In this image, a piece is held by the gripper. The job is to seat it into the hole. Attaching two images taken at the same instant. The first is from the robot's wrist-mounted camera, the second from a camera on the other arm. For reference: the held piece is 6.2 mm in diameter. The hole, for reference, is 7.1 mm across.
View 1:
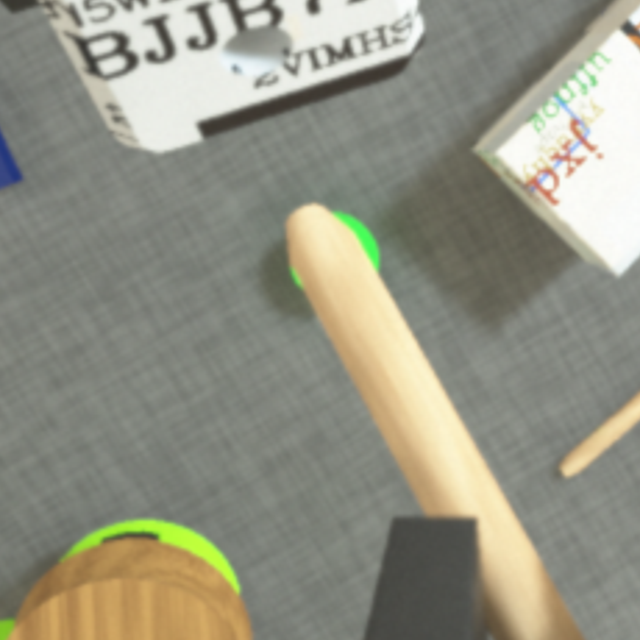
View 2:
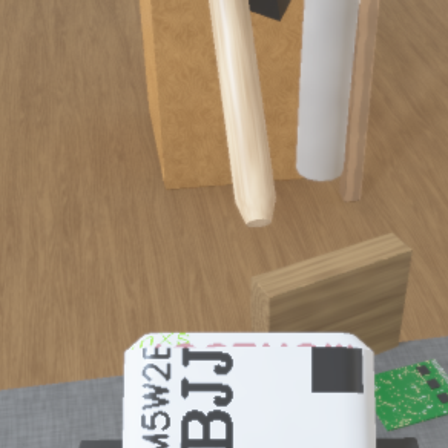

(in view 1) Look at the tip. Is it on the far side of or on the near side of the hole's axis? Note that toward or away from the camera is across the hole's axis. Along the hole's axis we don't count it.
Near side
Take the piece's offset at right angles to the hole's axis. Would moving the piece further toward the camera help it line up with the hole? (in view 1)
No
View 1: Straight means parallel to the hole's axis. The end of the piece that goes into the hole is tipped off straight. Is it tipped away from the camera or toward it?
away
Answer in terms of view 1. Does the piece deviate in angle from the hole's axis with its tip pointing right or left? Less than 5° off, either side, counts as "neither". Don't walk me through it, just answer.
Left
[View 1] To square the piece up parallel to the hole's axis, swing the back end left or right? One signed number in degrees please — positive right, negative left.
-7
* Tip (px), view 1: [305, 219]
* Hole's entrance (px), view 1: [257, 50]
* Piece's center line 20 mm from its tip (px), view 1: [402, 392]
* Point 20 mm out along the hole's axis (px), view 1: [319, 216]
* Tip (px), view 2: [258, 223]
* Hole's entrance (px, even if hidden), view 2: [251, 358]
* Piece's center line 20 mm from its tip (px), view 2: [242, 99]
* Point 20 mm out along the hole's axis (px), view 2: [251, 228]
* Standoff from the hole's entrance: 20.5 mm
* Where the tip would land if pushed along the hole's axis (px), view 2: [259, 356]
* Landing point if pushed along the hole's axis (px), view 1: [242, 48]
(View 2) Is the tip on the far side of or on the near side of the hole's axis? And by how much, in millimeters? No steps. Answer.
1.0 mm to the near side
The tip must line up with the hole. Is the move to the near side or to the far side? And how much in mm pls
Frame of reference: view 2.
1.0 mm to the far side
